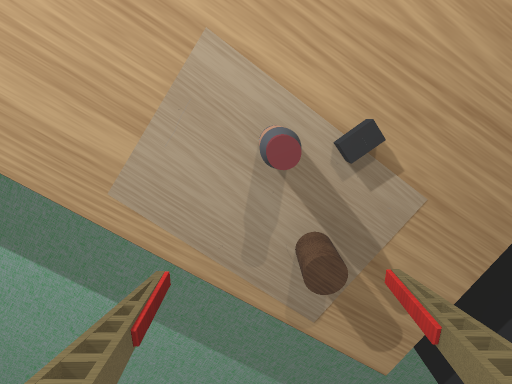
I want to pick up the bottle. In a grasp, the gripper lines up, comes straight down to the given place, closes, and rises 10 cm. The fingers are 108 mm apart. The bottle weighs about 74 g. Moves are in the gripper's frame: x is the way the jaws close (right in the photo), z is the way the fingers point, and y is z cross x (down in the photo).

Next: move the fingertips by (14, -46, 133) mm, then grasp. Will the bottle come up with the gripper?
Yes.

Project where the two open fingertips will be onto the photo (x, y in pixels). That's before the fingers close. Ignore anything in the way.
(224, 153) and (339, 152)

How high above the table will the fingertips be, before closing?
68 mm

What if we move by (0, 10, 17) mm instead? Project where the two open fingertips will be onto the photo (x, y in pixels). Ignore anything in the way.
(181, 275) and (369, 274)

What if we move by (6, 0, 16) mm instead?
(189, 261) and (382, 259)
